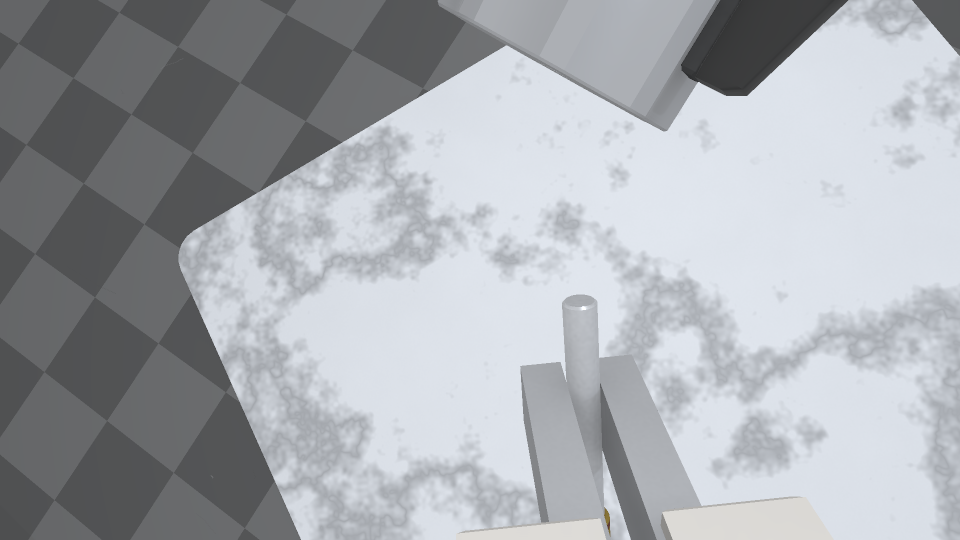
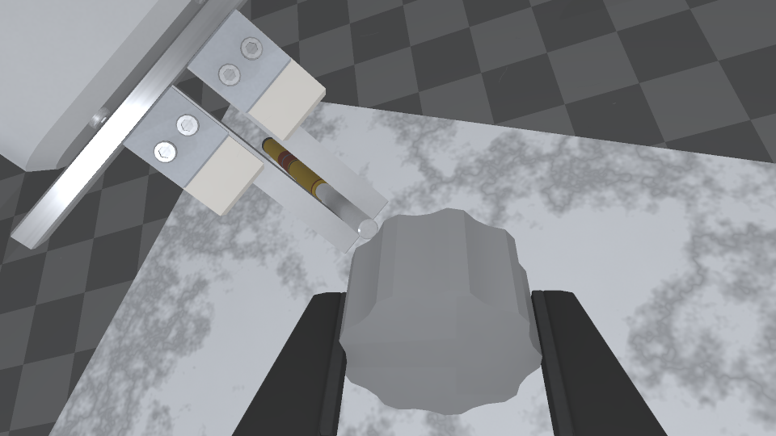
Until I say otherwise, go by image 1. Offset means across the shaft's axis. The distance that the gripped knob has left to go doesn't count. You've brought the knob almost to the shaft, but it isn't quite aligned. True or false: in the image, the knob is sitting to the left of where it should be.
True
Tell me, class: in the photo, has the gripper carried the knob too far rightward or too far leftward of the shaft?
It has carried it too far leftward.
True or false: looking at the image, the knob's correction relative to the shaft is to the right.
True
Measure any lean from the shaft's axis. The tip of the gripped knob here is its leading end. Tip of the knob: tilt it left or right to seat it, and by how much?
Right by 33°
